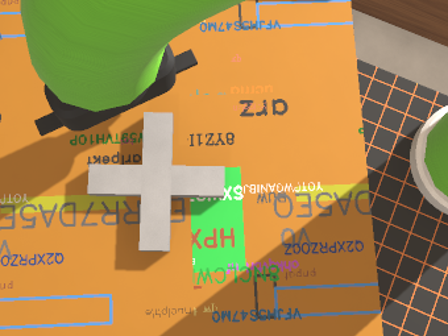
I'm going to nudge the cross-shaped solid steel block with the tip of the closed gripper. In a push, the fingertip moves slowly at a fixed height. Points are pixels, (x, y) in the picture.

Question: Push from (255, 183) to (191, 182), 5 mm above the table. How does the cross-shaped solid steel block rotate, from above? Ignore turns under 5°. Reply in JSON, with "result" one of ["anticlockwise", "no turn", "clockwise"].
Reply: {"result": "no turn"}
